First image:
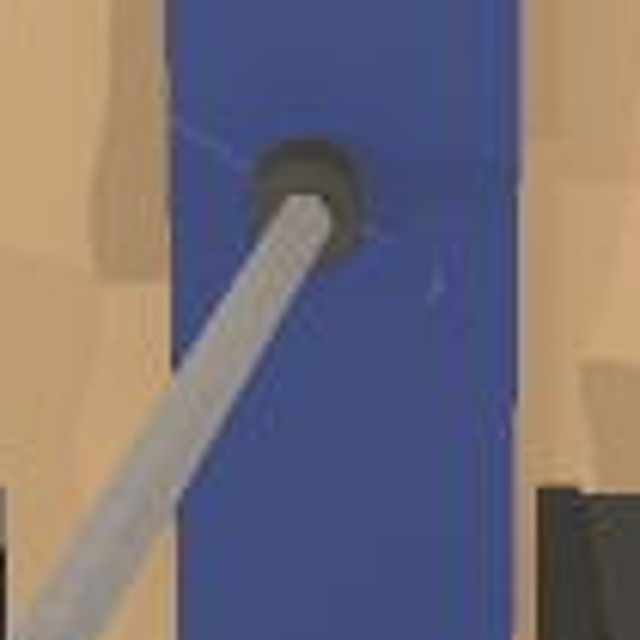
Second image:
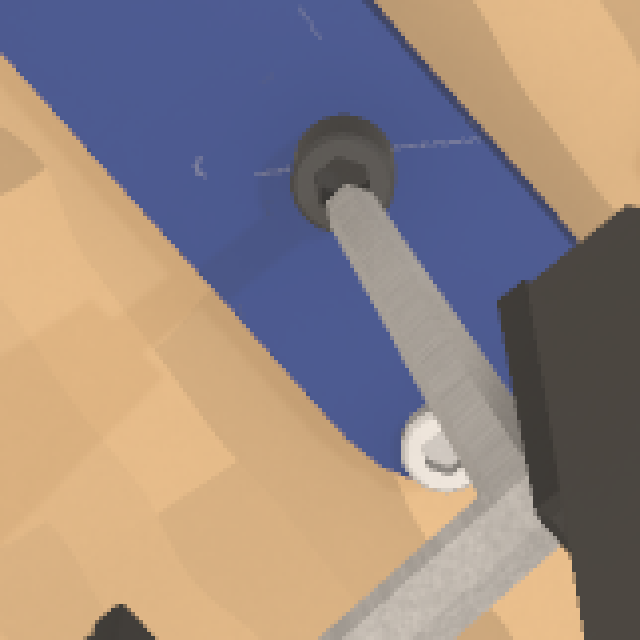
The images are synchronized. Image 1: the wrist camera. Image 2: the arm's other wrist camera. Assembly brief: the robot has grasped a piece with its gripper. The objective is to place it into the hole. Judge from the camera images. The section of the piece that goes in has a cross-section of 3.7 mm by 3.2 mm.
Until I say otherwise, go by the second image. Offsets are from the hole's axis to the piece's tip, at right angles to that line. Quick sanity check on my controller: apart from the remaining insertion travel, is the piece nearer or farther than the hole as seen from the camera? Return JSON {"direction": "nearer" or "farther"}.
{"direction": "farther"}

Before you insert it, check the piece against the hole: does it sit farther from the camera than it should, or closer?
Farther

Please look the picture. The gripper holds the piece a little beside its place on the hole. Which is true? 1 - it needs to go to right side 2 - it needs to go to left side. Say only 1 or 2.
2

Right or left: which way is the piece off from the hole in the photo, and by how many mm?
Right, 1 mm

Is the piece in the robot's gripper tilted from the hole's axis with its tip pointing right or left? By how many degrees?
7.5 deg left

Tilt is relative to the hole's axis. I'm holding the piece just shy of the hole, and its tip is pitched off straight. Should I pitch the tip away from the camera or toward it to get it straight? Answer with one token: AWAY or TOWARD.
TOWARD

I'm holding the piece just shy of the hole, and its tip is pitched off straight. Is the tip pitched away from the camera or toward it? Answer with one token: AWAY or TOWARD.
AWAY

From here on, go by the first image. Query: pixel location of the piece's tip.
[304, 219]

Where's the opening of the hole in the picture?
[305, 219]

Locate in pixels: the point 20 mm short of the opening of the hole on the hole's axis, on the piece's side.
[299, 339]

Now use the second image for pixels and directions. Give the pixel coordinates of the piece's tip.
[350, 209]

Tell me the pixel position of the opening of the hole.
[342, 185]

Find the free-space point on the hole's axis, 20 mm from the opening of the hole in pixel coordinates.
[335, 278]

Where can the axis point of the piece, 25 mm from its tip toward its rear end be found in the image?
[402, 293]

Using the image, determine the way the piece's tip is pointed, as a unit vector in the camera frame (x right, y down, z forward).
[-0.12, -0.11, 0.99]

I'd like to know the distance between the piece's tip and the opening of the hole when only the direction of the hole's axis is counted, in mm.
3

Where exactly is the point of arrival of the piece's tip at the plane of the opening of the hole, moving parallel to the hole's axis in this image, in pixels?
[351, 196]

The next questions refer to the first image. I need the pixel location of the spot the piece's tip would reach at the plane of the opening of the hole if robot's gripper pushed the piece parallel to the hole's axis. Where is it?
[305, 203]
